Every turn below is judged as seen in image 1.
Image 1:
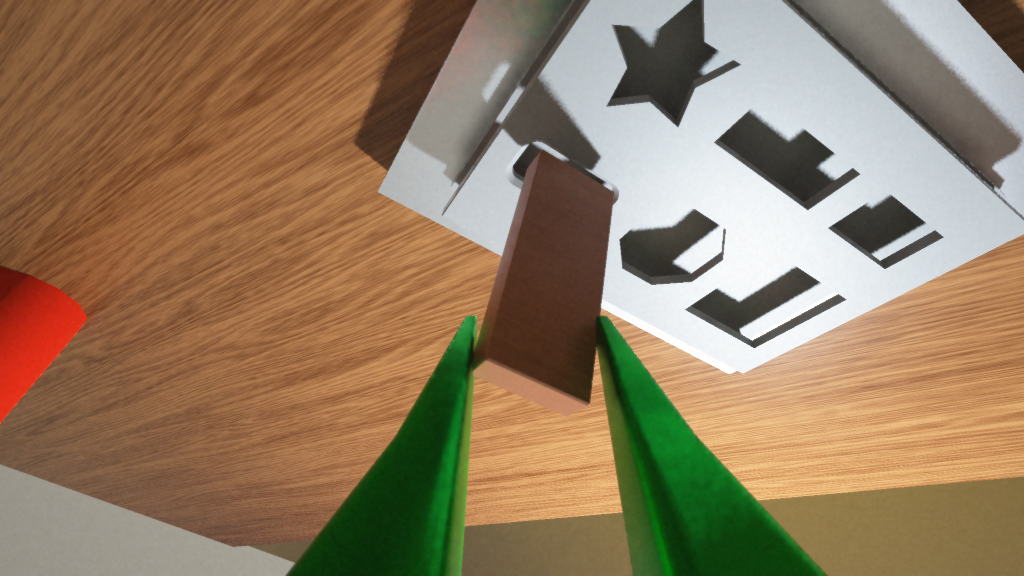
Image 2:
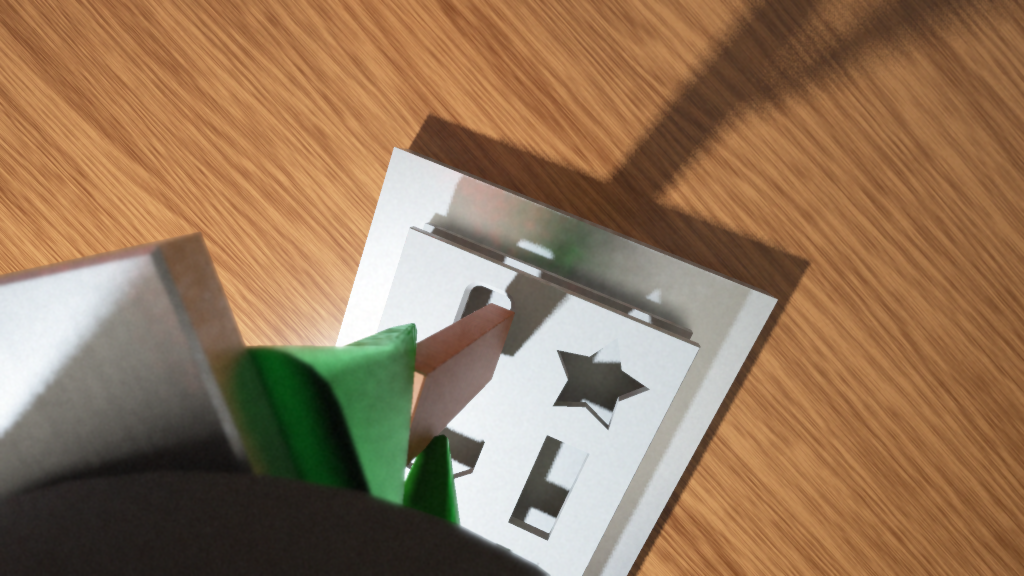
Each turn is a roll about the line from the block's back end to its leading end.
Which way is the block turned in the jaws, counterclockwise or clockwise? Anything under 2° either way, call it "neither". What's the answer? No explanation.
clockwise
